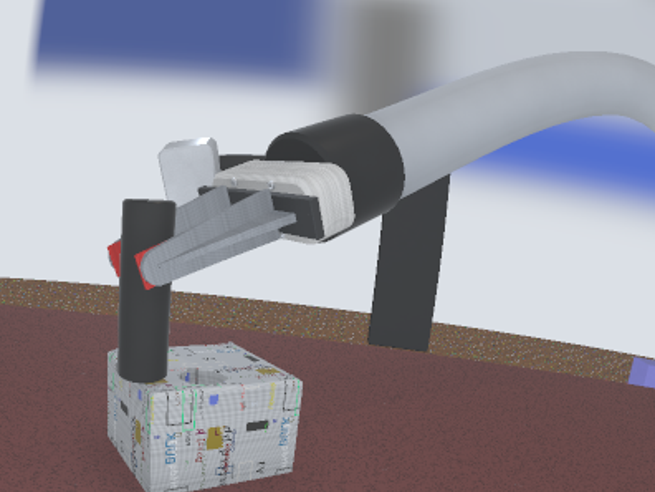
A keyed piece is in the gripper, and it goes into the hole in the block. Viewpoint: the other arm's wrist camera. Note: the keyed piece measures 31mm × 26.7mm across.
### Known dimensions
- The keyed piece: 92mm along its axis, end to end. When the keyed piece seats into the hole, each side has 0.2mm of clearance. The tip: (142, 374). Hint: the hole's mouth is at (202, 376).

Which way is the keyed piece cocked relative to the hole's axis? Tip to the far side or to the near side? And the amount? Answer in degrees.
3° to the far side

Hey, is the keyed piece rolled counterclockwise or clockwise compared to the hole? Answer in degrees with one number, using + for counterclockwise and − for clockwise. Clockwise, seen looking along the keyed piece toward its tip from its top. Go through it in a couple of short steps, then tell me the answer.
Across its tip, its midline runs from (120, 376) to (163, 372)
Matched to the hole, that would run from (120, 376) to (163, 372)
So it's rolled about 0°
=> 0
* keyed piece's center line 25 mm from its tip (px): (143, 329)
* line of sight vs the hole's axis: 72°
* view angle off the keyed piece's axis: 69°
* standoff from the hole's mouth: 2.6 mm
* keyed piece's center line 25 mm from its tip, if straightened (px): (143, 329)
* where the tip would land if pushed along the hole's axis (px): (142, 379)
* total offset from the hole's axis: 34.1 mm
